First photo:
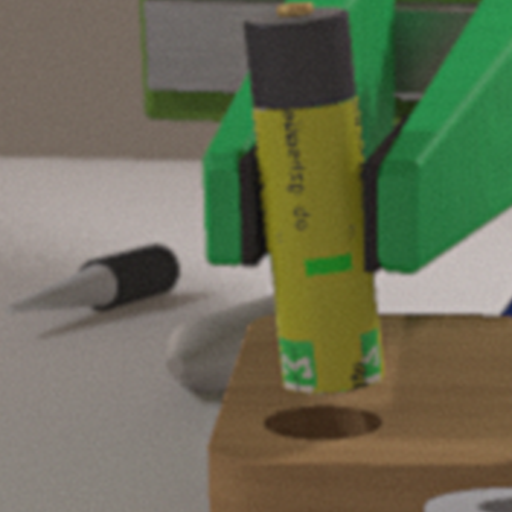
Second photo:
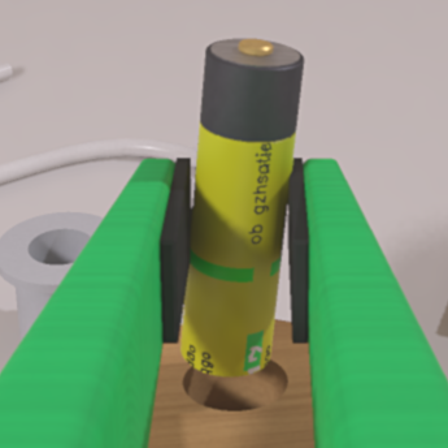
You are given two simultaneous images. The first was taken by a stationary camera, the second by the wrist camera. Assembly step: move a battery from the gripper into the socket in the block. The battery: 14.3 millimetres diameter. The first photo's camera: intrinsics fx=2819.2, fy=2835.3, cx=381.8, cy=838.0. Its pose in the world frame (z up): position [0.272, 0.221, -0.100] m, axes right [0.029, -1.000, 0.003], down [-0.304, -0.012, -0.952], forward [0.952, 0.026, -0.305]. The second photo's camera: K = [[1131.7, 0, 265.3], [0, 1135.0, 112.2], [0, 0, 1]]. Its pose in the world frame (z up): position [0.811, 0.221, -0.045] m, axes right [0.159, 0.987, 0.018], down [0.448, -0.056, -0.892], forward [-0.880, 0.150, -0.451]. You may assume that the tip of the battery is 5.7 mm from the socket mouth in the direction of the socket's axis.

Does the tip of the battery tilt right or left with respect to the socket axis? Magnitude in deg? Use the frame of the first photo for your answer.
5 degrees right
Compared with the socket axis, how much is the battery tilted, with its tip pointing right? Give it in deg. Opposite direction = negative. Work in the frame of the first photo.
5
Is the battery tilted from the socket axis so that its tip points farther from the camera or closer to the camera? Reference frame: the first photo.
closer
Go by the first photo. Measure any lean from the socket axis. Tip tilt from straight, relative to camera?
2° toward the camera.
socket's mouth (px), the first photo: [323, 422]
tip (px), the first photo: [334, 381]
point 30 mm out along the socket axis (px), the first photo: [320, 209]
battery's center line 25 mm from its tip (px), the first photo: [315, 203]
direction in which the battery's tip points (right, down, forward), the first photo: [0.10, 0.91, 0.40]
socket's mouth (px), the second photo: [235, 380]
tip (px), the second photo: [225, 353]
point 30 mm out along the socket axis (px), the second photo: [233, 210]
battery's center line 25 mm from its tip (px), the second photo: [239, 210]
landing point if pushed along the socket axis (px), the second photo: [225, 384]
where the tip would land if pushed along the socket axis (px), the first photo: [334, 421]
